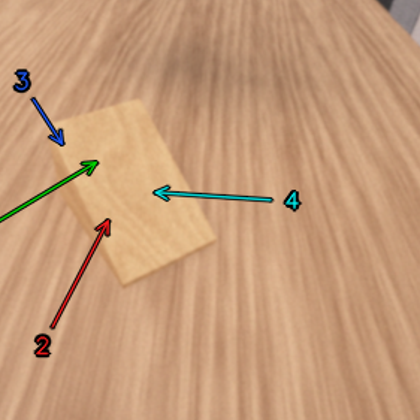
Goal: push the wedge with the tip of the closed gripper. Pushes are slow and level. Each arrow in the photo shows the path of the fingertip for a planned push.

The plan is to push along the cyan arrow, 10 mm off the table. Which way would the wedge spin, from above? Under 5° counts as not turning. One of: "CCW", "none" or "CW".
CW
